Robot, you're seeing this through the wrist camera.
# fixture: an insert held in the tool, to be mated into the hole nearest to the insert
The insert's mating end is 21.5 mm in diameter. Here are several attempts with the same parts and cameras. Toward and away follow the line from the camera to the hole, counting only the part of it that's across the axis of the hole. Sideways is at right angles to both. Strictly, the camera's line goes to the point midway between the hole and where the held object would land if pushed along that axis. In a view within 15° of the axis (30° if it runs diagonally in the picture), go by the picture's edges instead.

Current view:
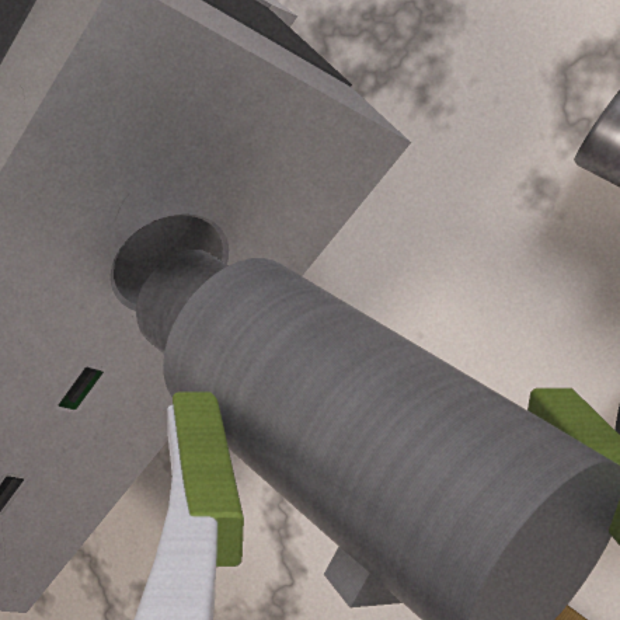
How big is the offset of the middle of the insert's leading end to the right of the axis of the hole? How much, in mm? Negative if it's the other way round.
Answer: -1.6

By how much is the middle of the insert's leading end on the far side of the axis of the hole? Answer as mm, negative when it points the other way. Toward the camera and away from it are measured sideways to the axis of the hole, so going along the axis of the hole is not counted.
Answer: 3.5

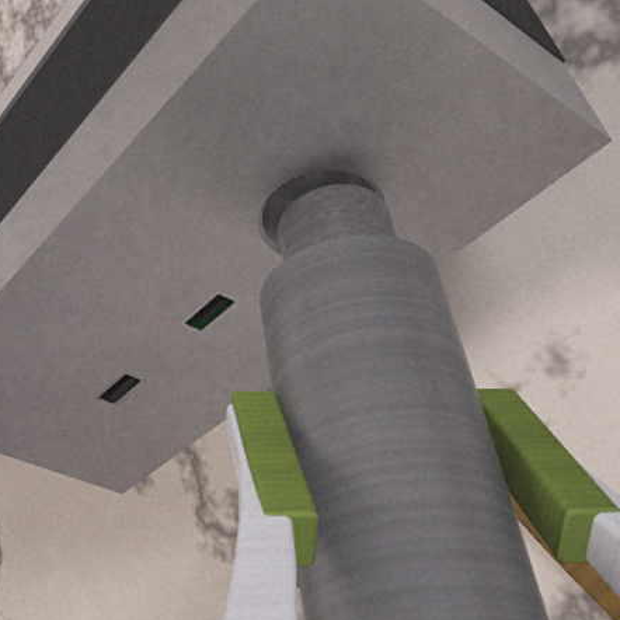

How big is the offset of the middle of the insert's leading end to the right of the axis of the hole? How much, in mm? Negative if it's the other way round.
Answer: 1.9

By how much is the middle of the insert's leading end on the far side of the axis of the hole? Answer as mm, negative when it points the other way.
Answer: -2.8

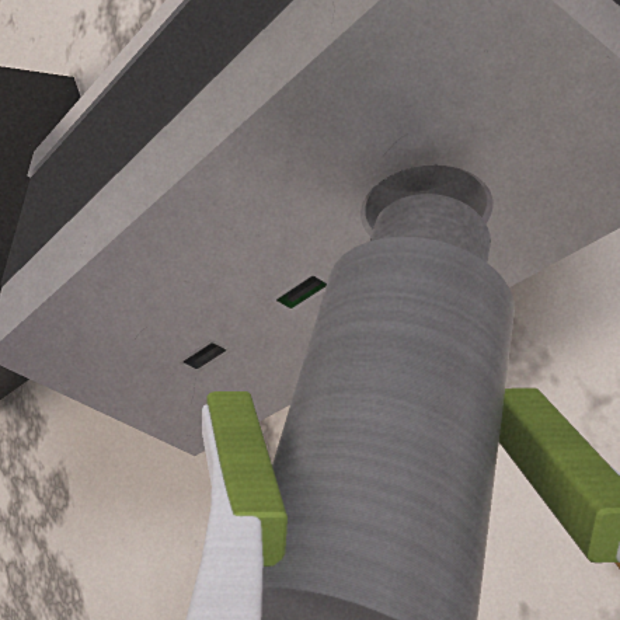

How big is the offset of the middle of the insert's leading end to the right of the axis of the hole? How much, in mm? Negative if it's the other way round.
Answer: 0.6

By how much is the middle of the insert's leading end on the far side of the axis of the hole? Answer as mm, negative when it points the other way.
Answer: -2.9

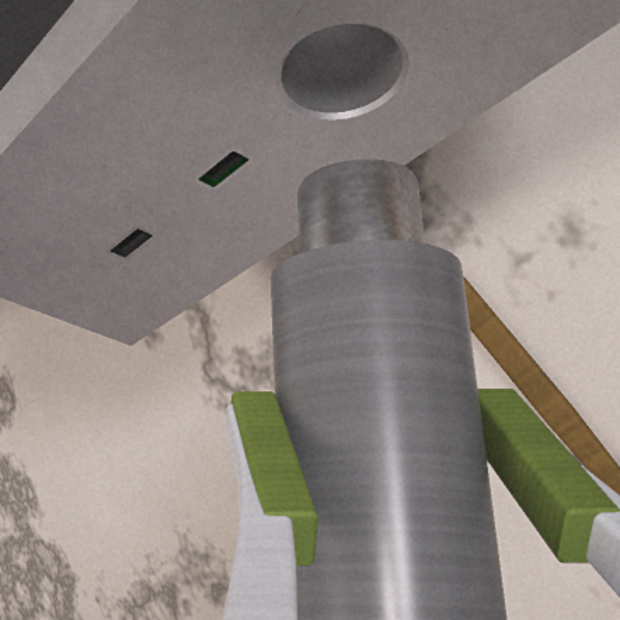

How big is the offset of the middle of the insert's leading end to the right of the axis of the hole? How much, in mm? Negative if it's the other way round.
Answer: -0.6

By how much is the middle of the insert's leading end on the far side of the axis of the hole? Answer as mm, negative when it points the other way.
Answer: 2.9

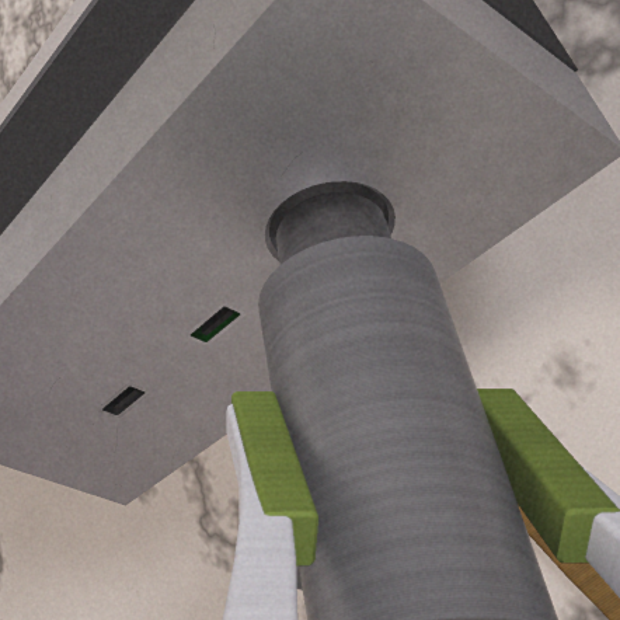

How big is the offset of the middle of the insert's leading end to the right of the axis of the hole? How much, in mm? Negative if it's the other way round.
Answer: 0.0

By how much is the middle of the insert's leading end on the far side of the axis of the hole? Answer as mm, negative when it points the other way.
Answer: 0.0

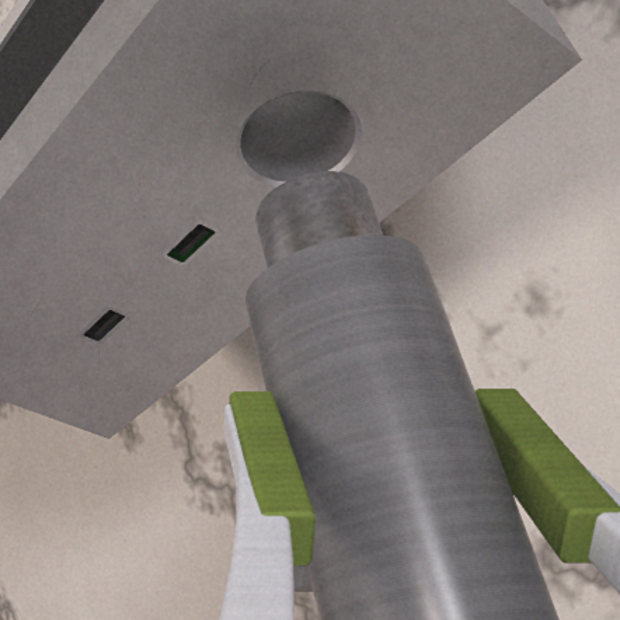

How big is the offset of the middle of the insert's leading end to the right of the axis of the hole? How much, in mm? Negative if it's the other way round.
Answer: -0.6

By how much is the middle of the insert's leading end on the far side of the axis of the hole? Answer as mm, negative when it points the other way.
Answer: -0.6

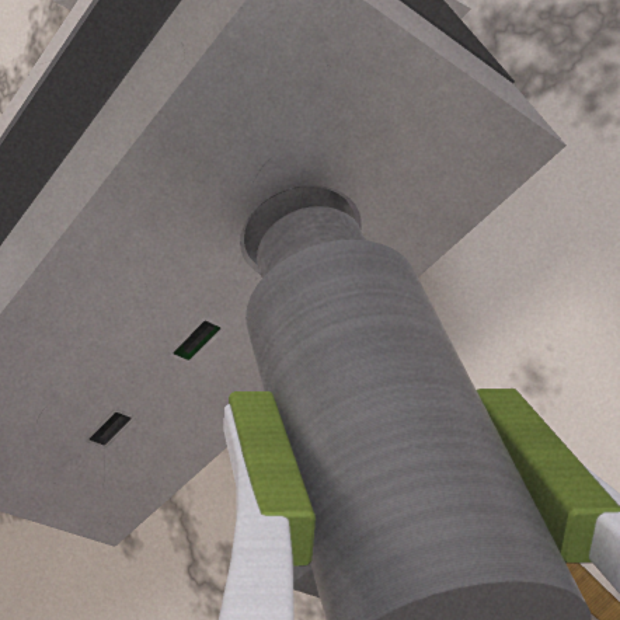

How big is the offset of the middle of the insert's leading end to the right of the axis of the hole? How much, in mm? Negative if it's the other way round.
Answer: 0.7

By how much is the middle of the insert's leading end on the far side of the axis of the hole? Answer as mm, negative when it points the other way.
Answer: -2.1

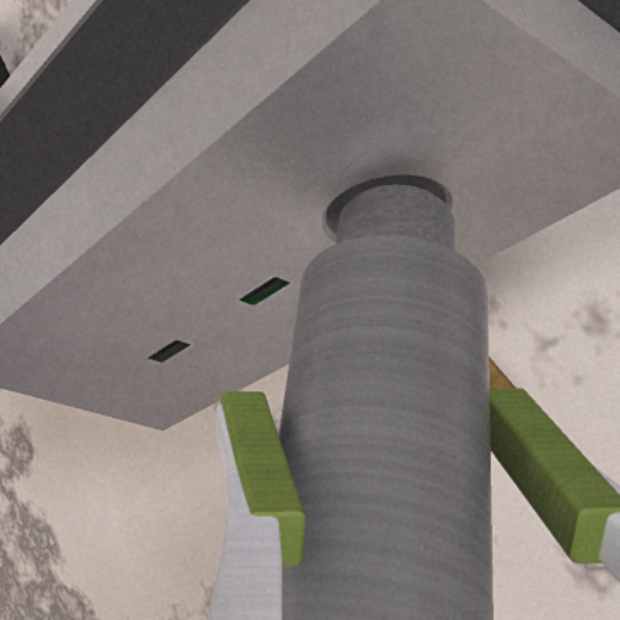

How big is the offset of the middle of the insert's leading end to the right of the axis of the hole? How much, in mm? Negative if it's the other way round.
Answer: 1.5

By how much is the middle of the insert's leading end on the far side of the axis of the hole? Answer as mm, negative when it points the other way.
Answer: -3.8
